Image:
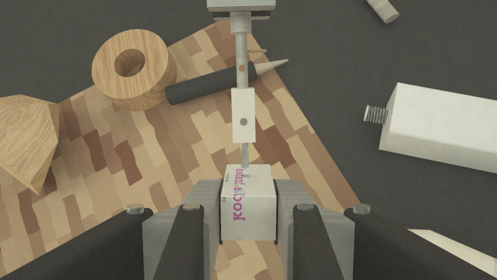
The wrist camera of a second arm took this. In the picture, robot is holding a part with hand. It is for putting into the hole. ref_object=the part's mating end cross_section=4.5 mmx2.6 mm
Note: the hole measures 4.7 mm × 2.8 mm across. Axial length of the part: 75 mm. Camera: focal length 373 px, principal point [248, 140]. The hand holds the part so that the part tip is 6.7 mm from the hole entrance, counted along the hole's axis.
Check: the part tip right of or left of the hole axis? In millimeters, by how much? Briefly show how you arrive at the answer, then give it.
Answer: Tip at [245, 166], hole at [246, 175]
Gap along the axis ≈ 6.7 mm
Pushed straight in, it lands at [245, 184]
Its miss has a component of 1.0 px left
Scale that way ≈ 2.69 px/mm
Offset = 1.0 / 2.69 = 0.4 mm
=> Left, 0.4 mm

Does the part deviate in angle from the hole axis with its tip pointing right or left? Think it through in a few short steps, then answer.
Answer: Tip at [245, 166]
50 mm back along its center line: [240, 19]
If it were straight, that would be at [244, 18]
The difference has a component of 4.1 px left
At about 3.07 px/mm, that's 4.1 / 3.07 = 1.3 mm
Its tail end leans asin(1.3 / 50) = 1° that way, so its tip points right
=> Right

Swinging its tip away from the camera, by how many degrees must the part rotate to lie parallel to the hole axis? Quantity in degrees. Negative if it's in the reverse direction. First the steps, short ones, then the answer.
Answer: If it were straight, the part would be seen about 73° from end-on
It's seen about 75° from end-on
Its tail end leans 75 - 73 = 2° farther from the camera, so its tip points closer to the camera
=> 2

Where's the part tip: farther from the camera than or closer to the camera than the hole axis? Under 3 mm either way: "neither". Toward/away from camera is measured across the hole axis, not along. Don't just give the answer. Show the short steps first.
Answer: Tip at [245, 166], hole at [246, 175]
Gap along the axis ≈ 6.7 mm
Pushed straight in, it lands at [245, 184]
Its miss has a component of 9.4 px closer to the camera
Scale that way ≈ 0.88 px/mm
Offset = 9.4 / 0.88 = 10.7 mm
=> Closer

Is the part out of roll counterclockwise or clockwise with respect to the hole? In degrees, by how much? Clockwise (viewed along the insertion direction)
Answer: Can't tell exactly from this view: somewhere between 16° clockwise and 21° counterclockwise. A closer look or another angle would help.
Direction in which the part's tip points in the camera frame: [0.03, 0.98, 0.19]
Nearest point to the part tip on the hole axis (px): [246, 158]
